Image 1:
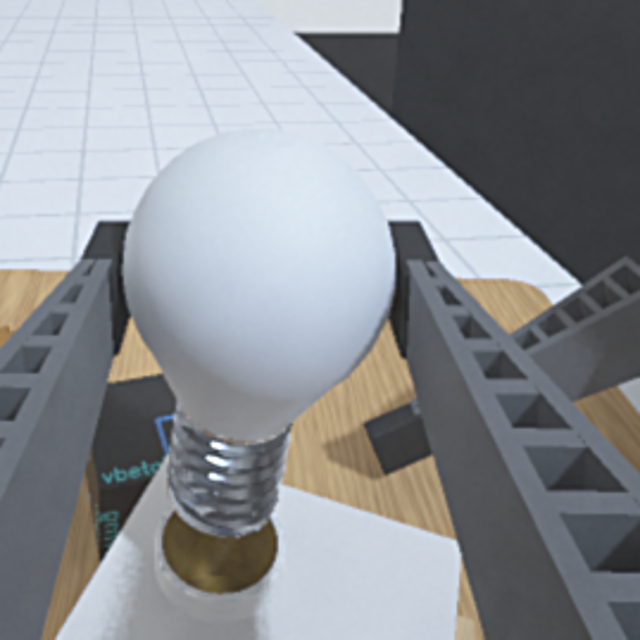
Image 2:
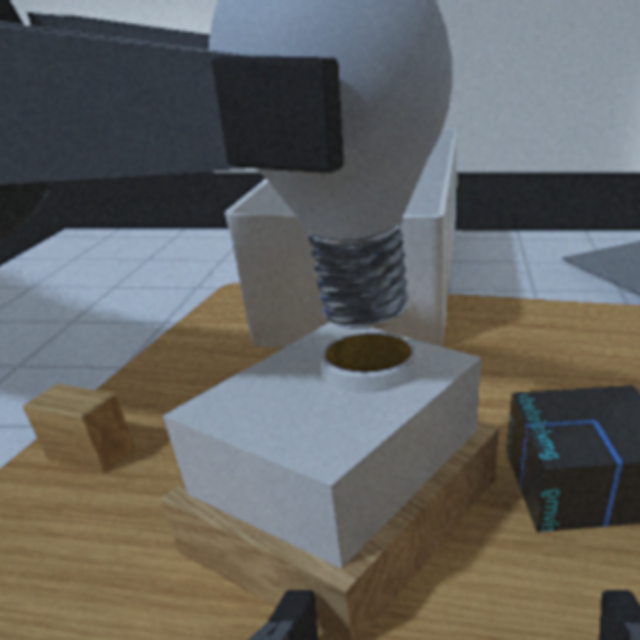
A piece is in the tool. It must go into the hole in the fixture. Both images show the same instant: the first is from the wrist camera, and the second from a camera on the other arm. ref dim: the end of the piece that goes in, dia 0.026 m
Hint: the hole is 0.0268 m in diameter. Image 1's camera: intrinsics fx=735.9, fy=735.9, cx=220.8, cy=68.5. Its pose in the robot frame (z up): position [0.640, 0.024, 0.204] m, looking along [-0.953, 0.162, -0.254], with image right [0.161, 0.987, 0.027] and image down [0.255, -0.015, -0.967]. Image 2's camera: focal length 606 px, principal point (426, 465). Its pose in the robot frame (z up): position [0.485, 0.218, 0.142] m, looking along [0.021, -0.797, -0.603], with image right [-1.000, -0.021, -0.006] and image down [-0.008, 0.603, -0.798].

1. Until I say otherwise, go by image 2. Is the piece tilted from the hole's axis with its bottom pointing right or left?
right

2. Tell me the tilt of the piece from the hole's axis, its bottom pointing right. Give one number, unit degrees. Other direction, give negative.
3.5

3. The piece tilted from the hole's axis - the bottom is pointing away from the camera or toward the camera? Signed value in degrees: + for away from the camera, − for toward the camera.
4.8
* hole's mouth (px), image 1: (220, 539)
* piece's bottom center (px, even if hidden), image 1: (221, 489)
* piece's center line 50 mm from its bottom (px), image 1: (252, 296)
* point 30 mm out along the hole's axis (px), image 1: (223, 428)
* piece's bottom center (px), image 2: (366, 309)
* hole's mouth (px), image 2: (368, 351)
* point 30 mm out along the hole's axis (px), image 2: (361, 253)
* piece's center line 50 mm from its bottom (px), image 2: (339, 117)
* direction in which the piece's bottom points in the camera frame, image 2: [0.06, 0.74, 0.67]
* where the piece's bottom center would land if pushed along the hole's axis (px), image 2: (369, 352)
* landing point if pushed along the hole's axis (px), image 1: (220, 538)
